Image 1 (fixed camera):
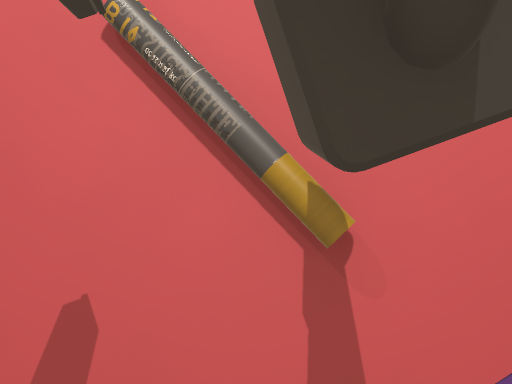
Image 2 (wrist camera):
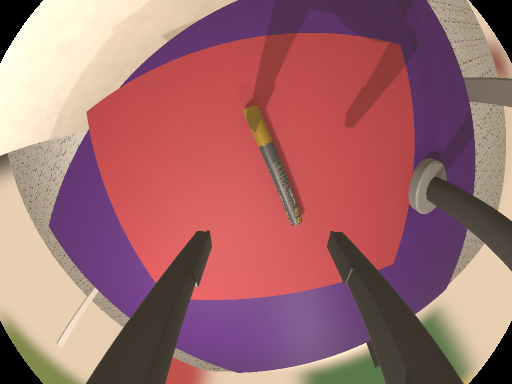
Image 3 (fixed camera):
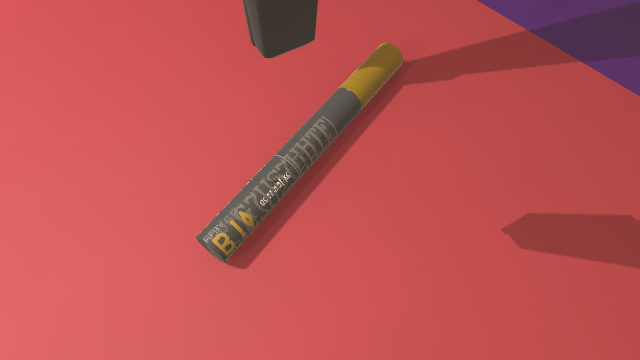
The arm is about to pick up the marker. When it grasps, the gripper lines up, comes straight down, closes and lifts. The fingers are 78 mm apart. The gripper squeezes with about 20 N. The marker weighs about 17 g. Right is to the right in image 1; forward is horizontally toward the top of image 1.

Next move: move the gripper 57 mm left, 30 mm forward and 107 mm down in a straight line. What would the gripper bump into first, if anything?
The table
